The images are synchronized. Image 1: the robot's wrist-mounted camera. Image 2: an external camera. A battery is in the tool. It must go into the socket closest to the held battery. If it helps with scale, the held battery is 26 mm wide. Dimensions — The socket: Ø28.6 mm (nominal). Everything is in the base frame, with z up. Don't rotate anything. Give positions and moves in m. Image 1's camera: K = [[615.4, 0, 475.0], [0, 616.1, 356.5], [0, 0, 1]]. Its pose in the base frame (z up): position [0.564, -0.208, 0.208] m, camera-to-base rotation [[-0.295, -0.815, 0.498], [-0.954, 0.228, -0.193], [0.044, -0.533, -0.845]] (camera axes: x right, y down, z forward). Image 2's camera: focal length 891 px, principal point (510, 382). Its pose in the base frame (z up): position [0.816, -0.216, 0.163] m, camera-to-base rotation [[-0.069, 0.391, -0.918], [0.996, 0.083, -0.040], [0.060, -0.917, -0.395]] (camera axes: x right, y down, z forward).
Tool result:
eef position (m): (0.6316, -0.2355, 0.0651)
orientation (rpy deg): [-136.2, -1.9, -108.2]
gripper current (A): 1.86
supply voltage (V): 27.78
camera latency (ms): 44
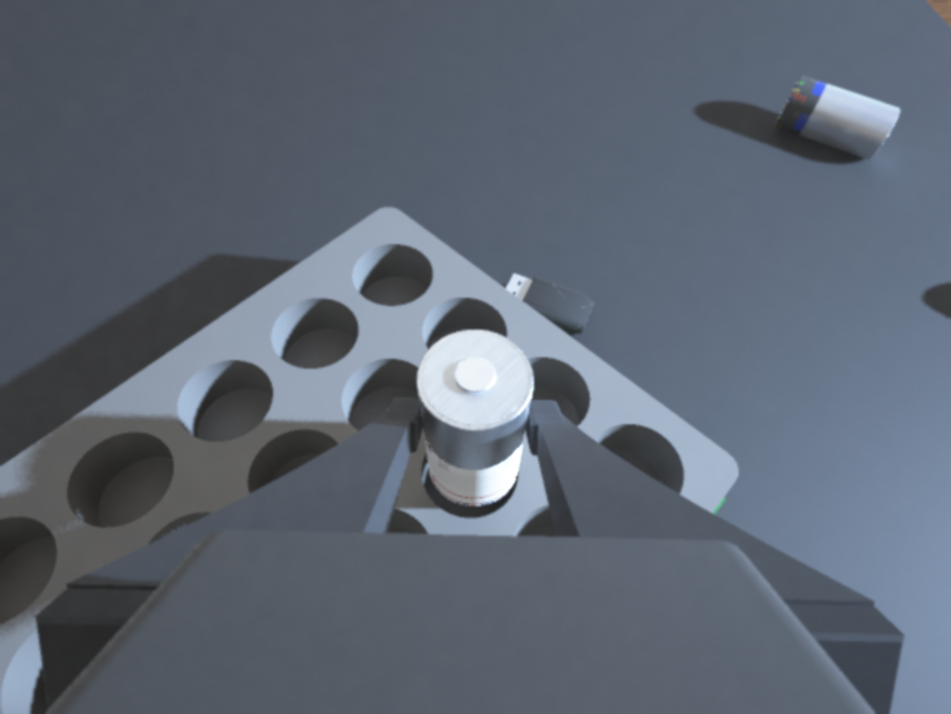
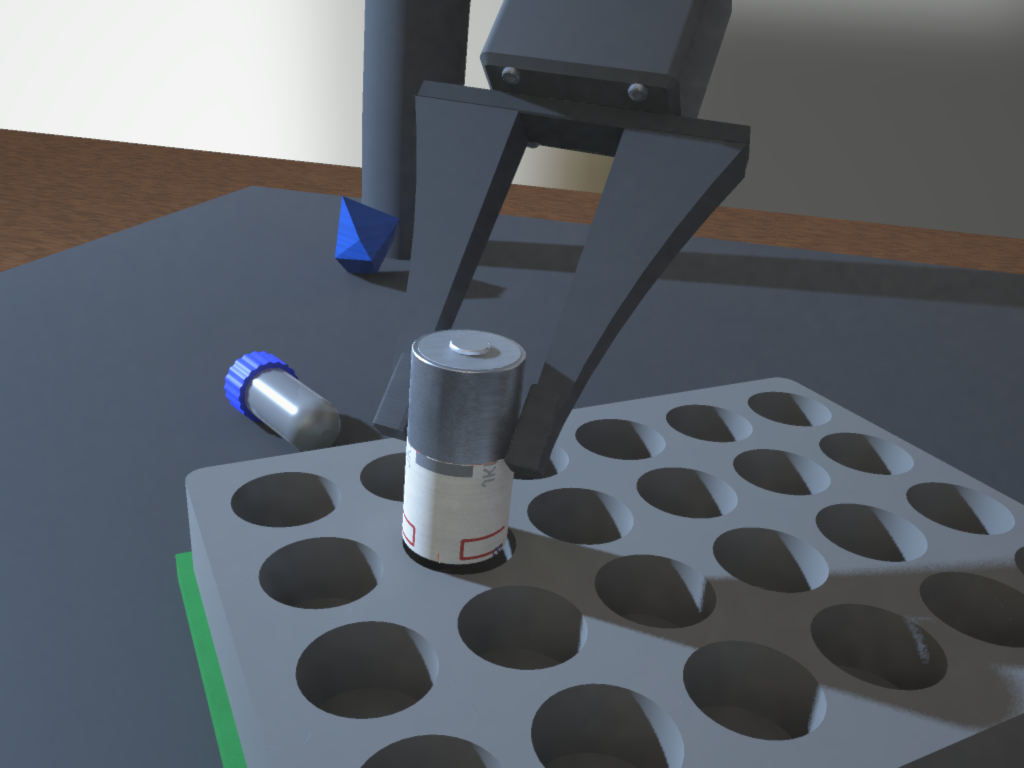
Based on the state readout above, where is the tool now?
(0.6316, -0.2355, 0.0651)
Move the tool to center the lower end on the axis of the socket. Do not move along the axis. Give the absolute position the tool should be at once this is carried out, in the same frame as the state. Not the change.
(0.6305, -0.2343, 0.0651)
